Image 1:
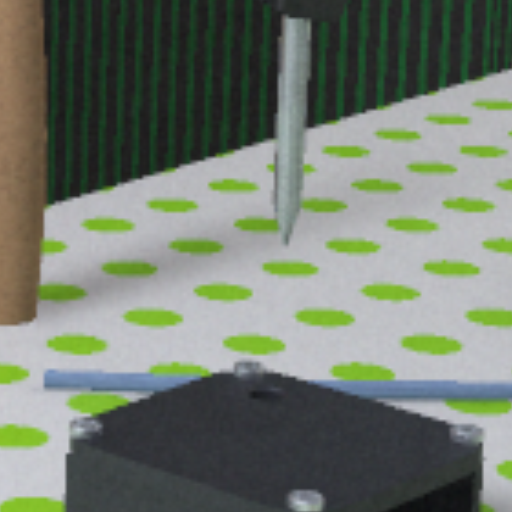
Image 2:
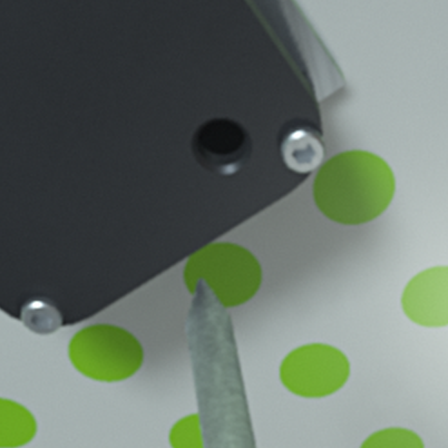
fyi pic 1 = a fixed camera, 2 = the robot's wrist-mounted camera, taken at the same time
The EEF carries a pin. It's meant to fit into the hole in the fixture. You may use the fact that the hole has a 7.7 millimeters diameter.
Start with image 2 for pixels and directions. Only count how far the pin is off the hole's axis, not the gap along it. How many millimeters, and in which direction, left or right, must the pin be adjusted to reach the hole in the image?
3 mm, right
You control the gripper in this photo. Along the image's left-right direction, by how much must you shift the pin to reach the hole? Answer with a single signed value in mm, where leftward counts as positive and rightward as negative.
-3 mm
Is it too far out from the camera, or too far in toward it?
Too far out from the camera, 2 mm.
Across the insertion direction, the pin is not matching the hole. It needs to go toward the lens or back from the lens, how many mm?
Toward the lens, 2 mm.
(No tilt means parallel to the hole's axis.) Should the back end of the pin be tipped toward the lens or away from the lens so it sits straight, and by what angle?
Toward the lens, 2°
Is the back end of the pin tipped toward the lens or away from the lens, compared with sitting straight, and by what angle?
Away from the lens, 2°
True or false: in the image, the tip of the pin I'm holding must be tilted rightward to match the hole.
True
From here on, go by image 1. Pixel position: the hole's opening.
(266, 393)
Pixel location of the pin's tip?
(285, 245)
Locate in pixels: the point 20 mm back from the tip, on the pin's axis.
(289, 150)
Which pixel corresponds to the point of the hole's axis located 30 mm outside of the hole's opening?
(272, 257)
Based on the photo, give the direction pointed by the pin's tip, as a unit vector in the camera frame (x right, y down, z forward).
[-0.02, 0.99, 0.12]
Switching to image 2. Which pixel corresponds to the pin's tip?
(201, 281)
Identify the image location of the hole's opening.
(221, 146)
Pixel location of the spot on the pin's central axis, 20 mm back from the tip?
(218, 382)
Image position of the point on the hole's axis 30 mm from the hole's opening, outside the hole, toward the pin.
(225, 257)
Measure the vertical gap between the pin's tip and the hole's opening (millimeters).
33
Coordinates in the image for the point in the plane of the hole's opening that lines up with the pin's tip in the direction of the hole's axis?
(200, 154)
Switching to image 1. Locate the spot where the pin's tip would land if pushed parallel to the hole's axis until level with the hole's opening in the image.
(278, 397)
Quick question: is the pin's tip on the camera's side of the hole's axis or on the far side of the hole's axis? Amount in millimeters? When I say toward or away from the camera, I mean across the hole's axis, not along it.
3 mm to the camera's side
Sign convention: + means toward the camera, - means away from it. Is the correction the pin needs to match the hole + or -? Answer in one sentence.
The correction is -.
